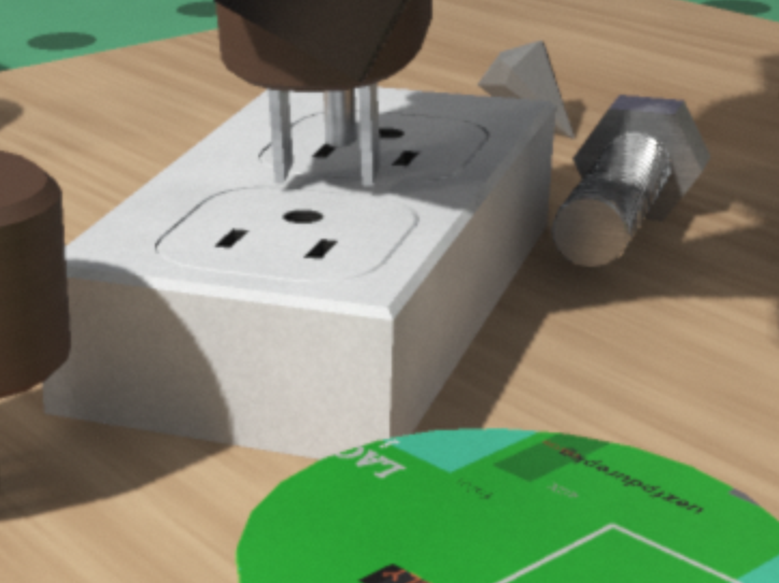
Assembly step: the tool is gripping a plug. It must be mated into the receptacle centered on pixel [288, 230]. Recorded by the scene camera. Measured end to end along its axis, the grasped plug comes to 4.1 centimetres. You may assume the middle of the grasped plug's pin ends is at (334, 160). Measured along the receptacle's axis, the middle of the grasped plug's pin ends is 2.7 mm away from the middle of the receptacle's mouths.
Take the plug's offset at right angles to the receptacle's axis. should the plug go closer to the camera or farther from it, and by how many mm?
closer to the camera, 22.0 mm
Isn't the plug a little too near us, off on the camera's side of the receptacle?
No
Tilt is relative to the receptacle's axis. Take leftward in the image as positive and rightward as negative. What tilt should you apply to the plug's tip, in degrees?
3.4°
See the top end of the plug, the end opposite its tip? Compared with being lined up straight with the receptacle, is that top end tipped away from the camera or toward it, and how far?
Toward the camera, 8.3 degrees.
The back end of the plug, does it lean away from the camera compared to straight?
No
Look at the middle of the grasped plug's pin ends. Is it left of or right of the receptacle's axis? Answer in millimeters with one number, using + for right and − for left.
6.3
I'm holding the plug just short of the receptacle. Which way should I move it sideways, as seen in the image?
Left.
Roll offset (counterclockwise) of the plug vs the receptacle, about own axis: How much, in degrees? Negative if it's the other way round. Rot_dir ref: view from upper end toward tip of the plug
7.5
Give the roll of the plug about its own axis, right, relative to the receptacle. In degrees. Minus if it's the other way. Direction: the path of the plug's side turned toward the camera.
7.5
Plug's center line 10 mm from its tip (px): (331, 96)
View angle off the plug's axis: 63.6°
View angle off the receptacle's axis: 69.6°
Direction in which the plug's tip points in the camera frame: [0.11, 0.81, 0.58]
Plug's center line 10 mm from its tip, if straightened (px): (335, 92)
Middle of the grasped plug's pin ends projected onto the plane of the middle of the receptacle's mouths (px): (333, 177)
